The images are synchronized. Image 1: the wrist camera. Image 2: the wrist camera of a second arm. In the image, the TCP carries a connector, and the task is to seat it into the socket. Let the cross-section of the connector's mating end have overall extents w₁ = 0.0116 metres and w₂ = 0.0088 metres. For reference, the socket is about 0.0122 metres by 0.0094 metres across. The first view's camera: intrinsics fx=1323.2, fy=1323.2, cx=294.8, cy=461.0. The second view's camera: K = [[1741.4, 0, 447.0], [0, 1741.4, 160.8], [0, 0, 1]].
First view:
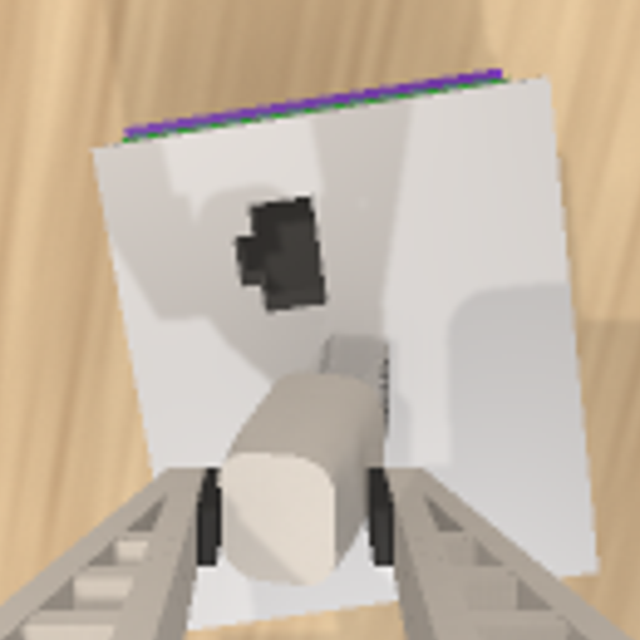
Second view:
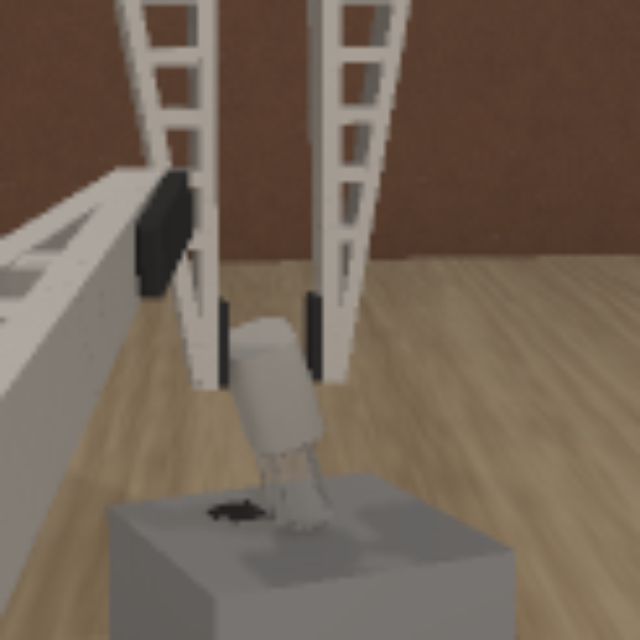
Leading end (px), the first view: (361, 382)
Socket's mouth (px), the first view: (288, 254)
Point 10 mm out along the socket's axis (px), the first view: (287, 265)
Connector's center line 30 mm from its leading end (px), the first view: (286, 504)
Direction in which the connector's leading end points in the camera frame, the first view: [0.28, -0.43, 0.86]
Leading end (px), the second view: (306, 510)
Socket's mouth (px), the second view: (241, 511)
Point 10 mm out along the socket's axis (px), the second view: (240, 454)
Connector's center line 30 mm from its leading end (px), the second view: (262, 354)
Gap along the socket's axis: 3.0 mm
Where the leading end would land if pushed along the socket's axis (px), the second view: (306, 528)
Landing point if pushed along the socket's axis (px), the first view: (360, 377)

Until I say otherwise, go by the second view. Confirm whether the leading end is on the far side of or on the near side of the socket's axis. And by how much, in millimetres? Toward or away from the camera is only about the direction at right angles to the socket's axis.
Near side, 12.0 mm

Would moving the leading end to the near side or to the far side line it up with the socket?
Far side

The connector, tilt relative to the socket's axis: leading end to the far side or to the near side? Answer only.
Far side

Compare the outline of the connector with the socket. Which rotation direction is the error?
Clockwise

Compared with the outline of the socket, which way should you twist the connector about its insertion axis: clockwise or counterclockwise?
Twist it counterclockwise.

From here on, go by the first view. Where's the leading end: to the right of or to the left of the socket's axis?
Right
